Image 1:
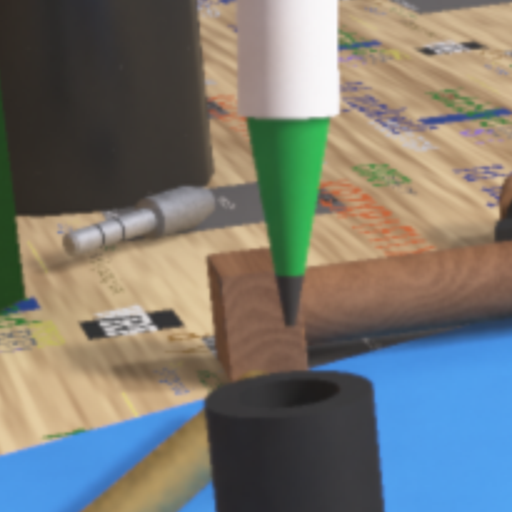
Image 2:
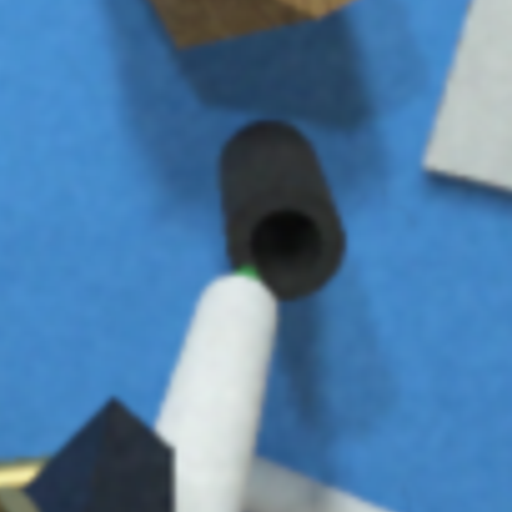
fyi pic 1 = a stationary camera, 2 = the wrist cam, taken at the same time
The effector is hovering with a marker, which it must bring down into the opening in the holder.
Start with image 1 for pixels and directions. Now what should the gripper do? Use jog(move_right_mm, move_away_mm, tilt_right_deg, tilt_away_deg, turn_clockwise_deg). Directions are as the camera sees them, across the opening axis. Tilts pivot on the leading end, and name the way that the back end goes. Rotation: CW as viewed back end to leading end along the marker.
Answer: jog(-1.1, -7.4, -5, -5, 0)
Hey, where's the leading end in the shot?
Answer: (290, 326)
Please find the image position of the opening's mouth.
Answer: (288, 393)
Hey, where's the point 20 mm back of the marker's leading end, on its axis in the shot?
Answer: (288, 178)
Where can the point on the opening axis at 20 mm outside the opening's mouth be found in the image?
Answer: (274, 246)
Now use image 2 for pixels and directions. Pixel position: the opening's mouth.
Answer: (286, 243)
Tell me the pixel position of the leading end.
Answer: (249, 267)
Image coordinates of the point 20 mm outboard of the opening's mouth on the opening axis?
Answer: (294, 277)
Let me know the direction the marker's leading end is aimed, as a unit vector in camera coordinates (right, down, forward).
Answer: [0.15, -0.19, 0.97]
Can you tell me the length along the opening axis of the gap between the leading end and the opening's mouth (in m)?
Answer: 0.0072
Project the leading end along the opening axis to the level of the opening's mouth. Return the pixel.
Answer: (247, 255)
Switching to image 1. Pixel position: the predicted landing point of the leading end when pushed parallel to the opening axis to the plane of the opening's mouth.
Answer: (295, 377)
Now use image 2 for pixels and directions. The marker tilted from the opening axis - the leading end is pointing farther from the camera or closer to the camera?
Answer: Farther
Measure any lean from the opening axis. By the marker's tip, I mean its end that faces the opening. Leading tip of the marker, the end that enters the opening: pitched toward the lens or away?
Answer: Away
